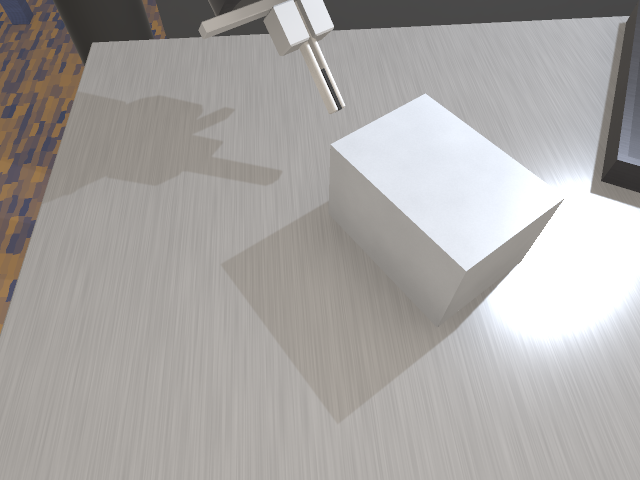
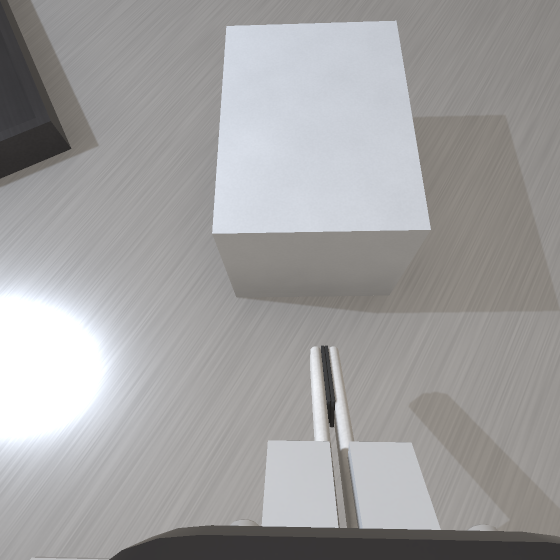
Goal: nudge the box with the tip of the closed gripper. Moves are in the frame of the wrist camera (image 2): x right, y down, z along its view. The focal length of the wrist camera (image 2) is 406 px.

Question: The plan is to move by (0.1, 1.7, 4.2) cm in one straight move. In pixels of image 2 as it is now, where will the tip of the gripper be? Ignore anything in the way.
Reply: (316, 379)

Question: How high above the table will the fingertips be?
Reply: -0.5 cm

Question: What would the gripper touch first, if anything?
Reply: The table

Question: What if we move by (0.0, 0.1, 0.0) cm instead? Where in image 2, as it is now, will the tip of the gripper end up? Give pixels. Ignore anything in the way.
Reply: (323, 361)
